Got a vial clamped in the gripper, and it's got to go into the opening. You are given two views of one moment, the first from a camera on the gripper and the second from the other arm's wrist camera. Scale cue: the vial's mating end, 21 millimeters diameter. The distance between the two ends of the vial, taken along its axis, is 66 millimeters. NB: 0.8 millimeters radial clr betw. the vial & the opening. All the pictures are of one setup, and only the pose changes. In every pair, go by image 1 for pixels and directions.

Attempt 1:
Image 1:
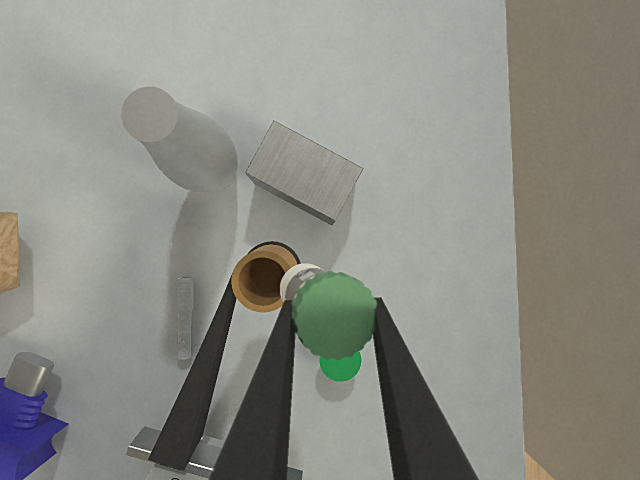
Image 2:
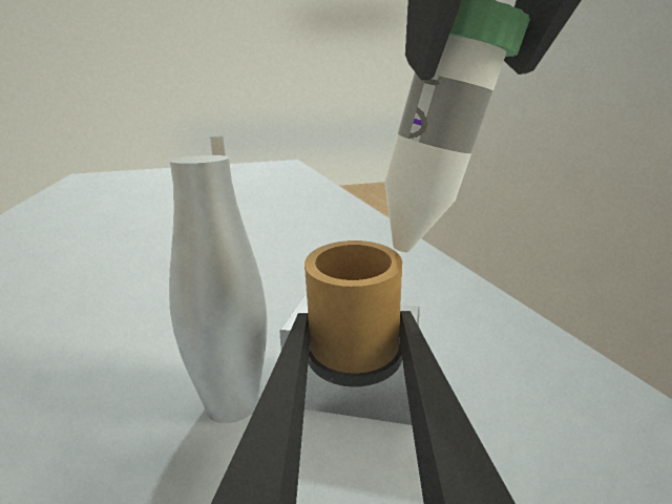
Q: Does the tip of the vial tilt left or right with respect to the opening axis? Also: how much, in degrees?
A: 15° left

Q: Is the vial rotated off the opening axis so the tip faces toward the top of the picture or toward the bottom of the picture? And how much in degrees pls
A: 0°
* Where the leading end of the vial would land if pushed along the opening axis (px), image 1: (296, 280)
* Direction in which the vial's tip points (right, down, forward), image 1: [-0.25, -0.07, 0.97]

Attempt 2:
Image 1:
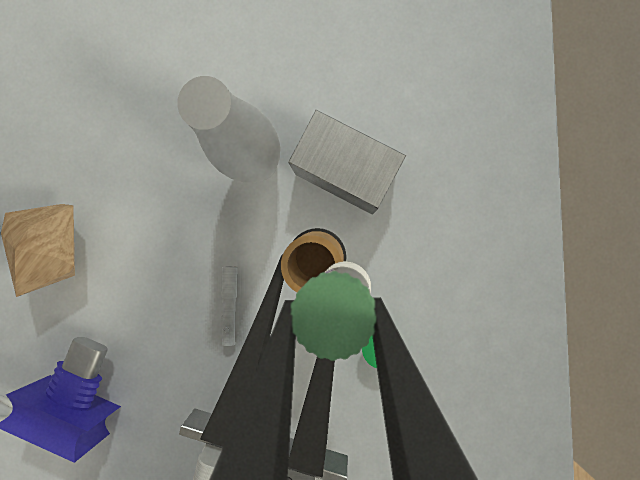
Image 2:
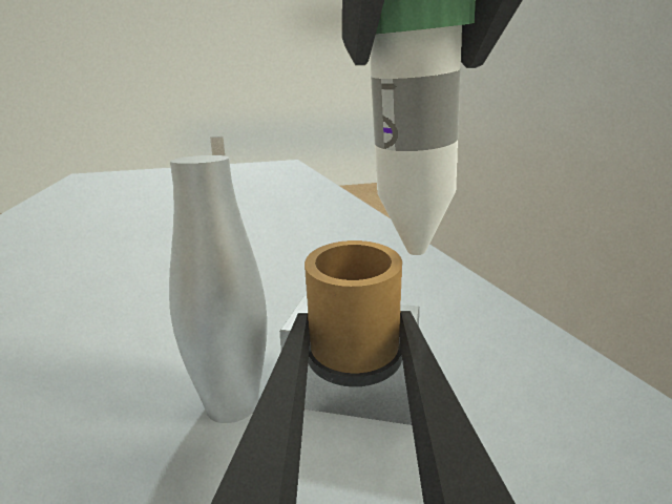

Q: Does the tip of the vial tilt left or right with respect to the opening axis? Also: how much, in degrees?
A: 4° right

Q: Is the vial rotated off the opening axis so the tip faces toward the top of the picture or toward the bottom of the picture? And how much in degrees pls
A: 0°
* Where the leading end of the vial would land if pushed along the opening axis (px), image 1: (349, 277)
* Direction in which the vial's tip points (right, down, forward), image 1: [0.15, -0.09, 0.98]

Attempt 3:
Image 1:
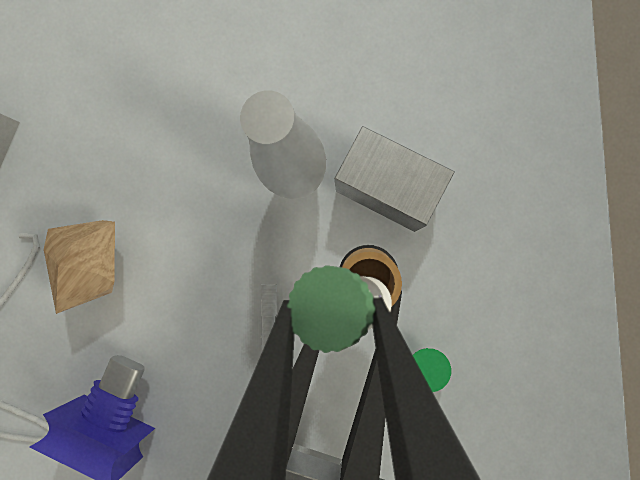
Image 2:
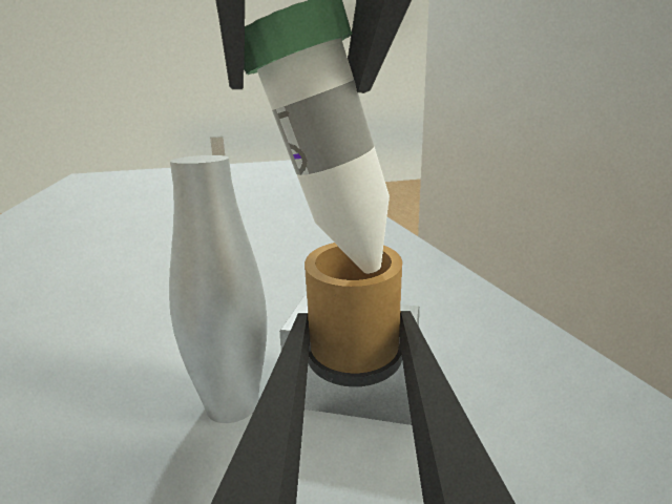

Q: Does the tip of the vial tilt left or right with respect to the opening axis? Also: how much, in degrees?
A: 16° right

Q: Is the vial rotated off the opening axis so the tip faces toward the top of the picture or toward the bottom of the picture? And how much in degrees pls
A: 8° down
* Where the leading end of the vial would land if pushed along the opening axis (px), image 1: (376, 300)
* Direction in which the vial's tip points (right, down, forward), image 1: [0.36, 0.10, 0.93]

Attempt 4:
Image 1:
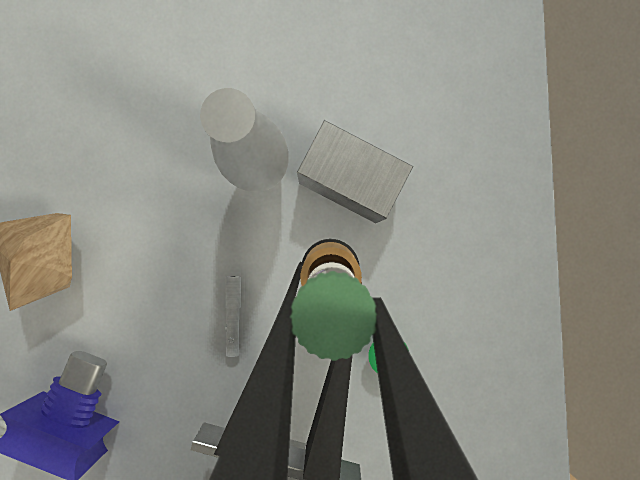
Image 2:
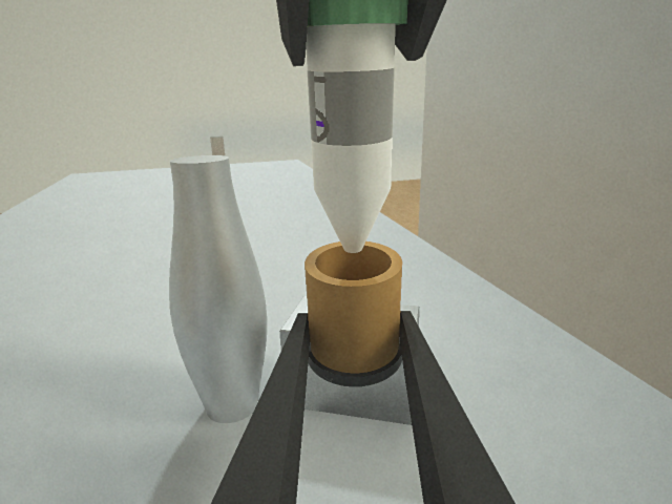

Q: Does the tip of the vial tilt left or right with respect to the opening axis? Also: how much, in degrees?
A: 0°

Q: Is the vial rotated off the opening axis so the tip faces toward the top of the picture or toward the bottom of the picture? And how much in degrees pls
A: 0°
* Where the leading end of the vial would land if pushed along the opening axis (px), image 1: (331, 277)
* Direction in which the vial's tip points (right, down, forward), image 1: [0.02, -0.08, 1.00]

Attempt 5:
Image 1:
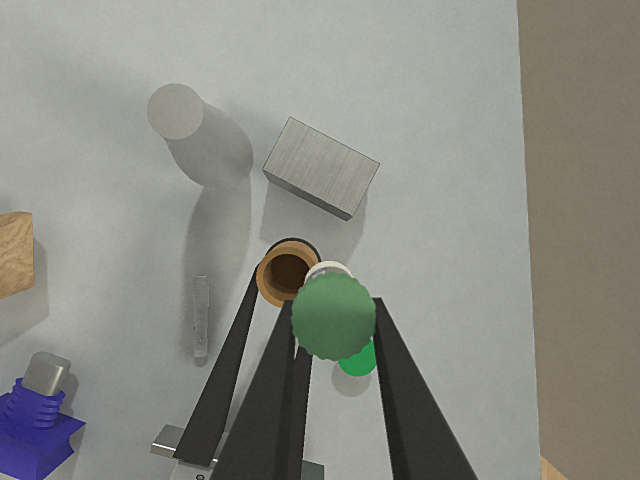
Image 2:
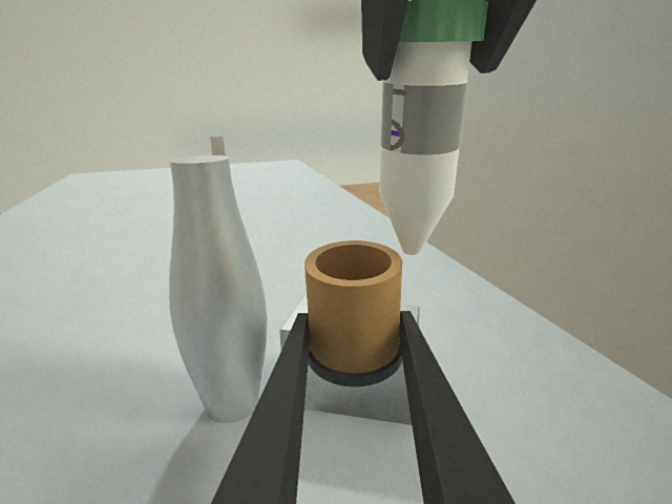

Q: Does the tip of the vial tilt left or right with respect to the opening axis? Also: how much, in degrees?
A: 1° left

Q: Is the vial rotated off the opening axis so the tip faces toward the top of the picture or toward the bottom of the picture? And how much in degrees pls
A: 1° up
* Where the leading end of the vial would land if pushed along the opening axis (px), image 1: (327, 276)
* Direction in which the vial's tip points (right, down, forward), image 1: [-0.01, -0.10, 0.99]

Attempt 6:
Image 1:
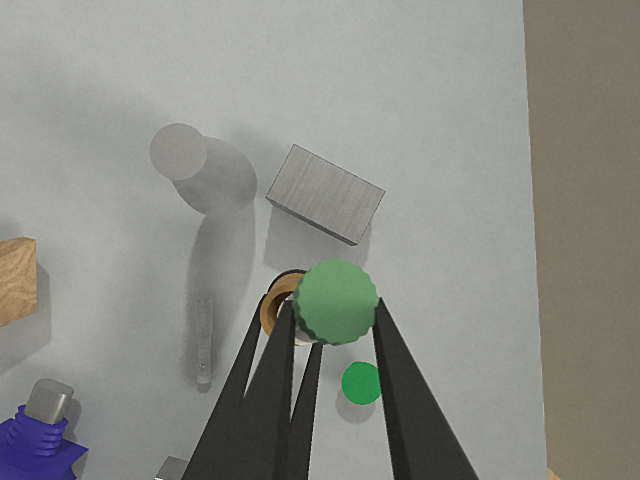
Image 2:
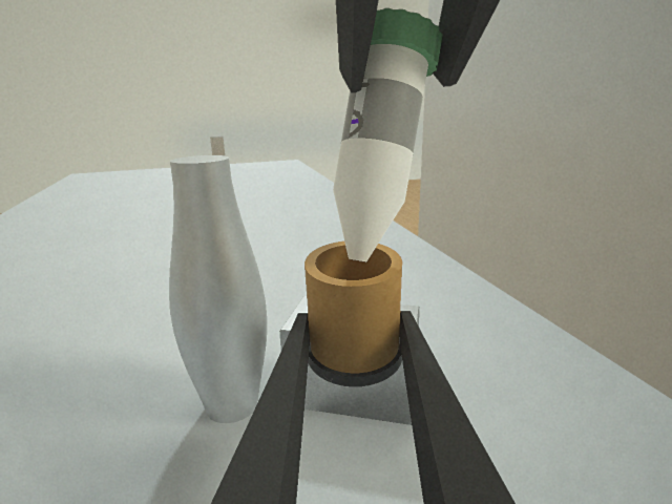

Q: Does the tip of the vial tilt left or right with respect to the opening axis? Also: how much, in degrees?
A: 10° left

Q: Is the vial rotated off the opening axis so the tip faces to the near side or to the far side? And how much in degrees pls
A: 27° to the far side
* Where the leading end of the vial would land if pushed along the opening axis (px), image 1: (292, 322)
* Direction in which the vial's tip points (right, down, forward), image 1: [-0.28, 0.30, 0.91]
